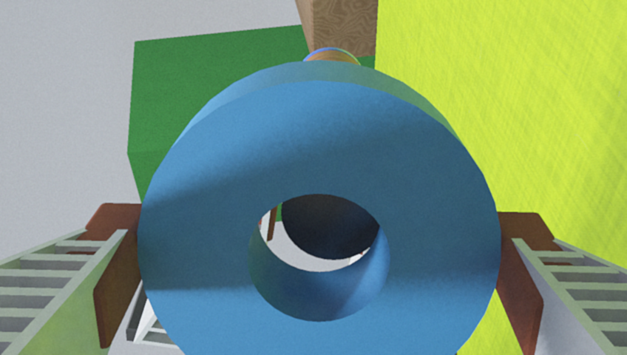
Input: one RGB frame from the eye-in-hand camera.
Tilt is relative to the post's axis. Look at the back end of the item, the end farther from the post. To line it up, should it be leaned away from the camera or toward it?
Away
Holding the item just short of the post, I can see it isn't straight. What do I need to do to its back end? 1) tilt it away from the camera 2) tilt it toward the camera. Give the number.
1
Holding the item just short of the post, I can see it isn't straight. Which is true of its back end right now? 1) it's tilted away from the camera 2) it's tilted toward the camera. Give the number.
2
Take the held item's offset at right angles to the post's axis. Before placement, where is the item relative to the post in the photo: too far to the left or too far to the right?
It's too far to the left.
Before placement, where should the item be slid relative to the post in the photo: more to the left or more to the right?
It should be slid more to the right.
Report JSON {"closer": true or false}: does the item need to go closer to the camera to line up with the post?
{"closer": false}
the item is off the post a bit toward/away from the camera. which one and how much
toward, 0.8 mm
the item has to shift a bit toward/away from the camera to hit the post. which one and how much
away, 0.8 mm
